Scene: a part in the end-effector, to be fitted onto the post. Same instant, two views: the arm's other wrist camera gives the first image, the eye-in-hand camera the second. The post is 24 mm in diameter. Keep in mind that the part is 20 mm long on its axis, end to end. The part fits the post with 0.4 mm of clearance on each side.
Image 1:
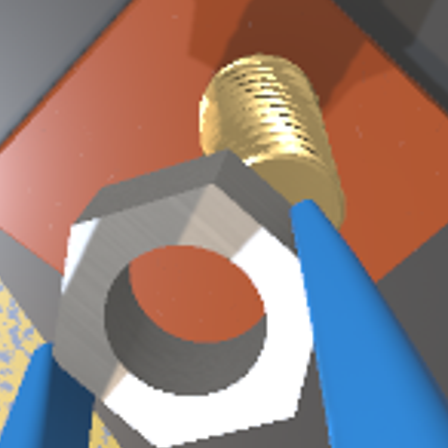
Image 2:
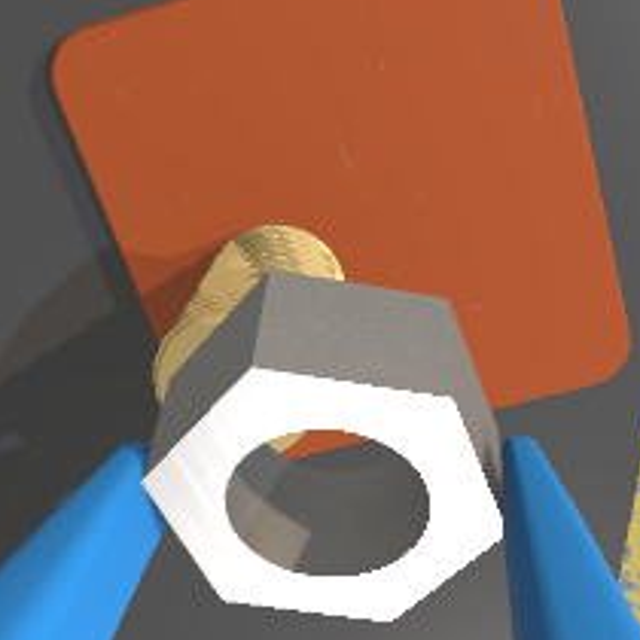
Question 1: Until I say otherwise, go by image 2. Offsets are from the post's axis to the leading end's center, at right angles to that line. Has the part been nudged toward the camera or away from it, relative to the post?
Toward it

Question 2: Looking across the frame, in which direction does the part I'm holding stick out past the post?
To the right.

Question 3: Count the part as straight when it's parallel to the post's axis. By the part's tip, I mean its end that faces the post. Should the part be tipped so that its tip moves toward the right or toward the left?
Its tip should move toward the right.

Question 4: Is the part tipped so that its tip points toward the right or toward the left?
Its tip points toward the left.

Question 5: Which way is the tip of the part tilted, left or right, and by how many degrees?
Left, 6 degrees

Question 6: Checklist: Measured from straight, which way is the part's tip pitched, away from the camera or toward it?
The tip is pitched 13° toward the camera.

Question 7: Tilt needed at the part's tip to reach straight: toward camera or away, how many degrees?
Away, 13°
